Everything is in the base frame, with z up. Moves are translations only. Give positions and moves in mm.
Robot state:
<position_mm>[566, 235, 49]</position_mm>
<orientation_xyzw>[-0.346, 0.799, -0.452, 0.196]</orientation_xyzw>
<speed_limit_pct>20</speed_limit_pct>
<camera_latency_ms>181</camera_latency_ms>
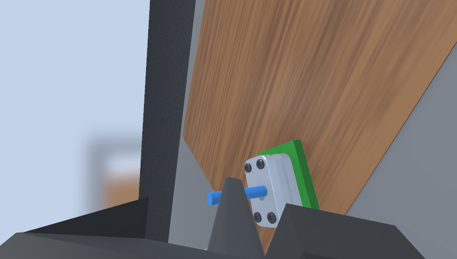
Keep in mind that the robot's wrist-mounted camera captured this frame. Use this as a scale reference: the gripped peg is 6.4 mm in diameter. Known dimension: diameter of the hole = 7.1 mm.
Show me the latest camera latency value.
181 ms

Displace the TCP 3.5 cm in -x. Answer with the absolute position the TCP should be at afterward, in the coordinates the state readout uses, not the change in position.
[531, 235, 49]

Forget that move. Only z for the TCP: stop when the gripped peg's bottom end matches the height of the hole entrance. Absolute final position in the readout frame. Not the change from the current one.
[566, 235, 49]
